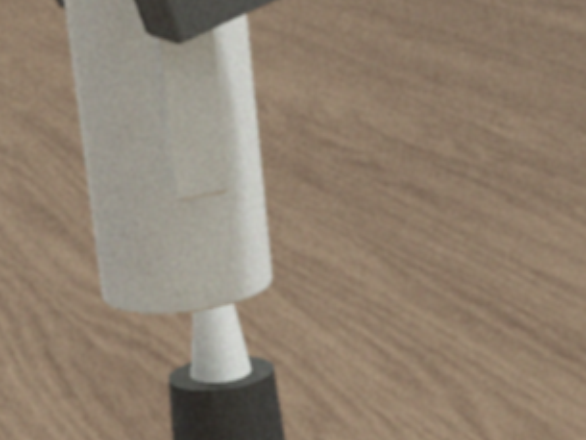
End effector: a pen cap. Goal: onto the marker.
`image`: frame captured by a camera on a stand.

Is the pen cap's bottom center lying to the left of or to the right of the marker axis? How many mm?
3 mm left
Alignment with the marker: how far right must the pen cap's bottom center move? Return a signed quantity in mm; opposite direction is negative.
3
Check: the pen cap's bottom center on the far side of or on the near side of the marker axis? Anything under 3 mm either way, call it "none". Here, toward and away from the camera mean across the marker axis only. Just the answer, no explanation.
Near side
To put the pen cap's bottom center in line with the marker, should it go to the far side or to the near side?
Far side
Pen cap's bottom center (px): (187, 289)
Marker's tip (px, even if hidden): (212, 294)
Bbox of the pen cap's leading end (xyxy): [103, 264, 271, 315]
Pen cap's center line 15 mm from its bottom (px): (170, 142)
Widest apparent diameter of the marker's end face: 36 px
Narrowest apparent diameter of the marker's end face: 10 px
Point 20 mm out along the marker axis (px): (191, 113)
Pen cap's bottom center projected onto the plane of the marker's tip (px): (193, 341)
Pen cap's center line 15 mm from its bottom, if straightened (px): (170, 142)
